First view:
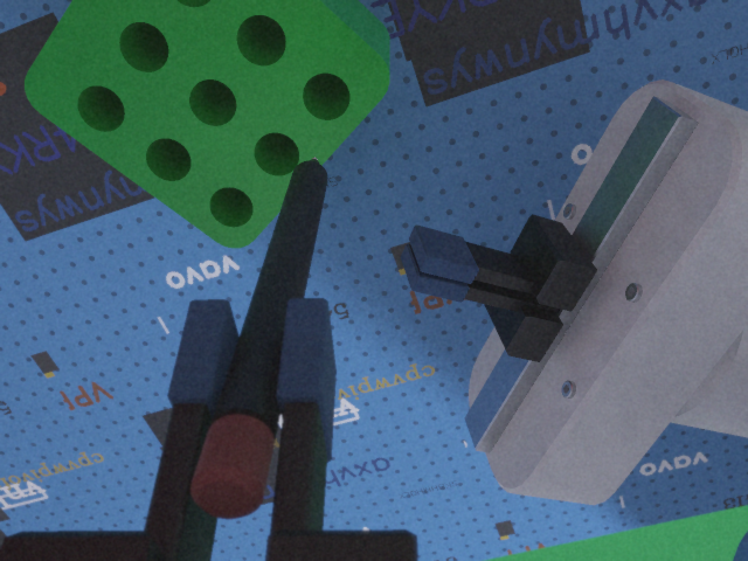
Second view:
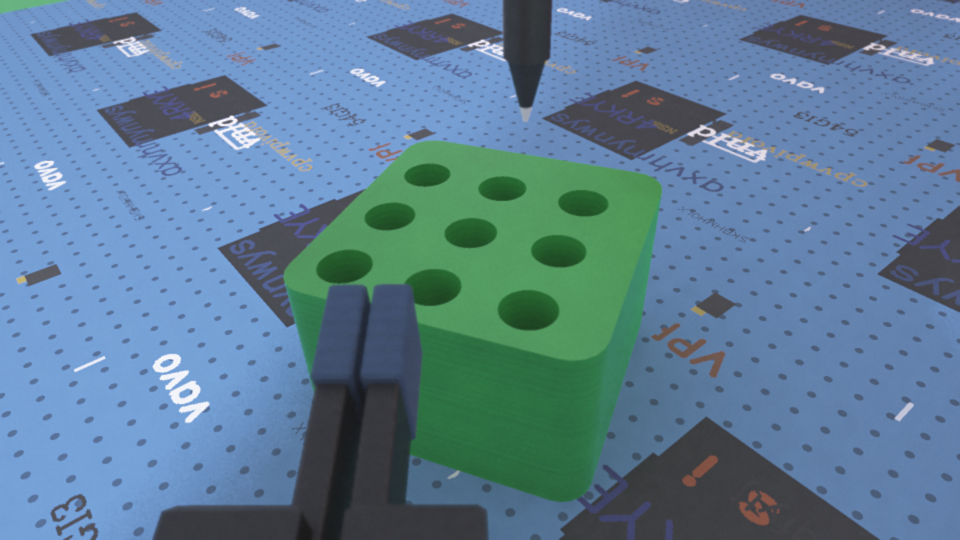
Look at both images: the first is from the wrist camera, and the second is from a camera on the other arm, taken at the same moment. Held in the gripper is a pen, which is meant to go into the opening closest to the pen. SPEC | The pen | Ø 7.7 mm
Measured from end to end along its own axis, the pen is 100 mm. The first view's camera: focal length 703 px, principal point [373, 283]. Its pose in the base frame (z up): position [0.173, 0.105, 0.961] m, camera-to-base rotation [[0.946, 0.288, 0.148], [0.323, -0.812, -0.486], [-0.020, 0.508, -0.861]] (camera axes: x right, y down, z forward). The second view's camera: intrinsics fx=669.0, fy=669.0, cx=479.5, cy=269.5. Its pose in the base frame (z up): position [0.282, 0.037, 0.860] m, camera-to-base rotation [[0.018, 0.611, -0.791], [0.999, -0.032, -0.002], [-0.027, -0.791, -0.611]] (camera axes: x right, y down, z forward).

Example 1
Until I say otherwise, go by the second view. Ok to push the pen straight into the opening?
Yes. It's lined up and straight, so guide it straight in.
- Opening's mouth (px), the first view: [326, 97]
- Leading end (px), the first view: [315, 159]
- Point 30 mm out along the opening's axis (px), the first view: [316, 131]
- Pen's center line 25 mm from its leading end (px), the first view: [303, 204]
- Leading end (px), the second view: [525, 121]
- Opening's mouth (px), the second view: [528, 309]
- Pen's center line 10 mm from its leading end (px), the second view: [526, 64]
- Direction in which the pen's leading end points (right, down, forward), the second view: [0.03, 0.79, 0.61]
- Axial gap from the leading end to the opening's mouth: 44 mm
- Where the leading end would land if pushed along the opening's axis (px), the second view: [522, 313]
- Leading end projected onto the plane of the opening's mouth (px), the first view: [329, 103]

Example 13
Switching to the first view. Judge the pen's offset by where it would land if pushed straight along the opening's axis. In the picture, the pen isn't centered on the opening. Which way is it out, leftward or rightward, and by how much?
Rightward, 1 mm

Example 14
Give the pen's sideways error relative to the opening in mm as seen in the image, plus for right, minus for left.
+1 mm
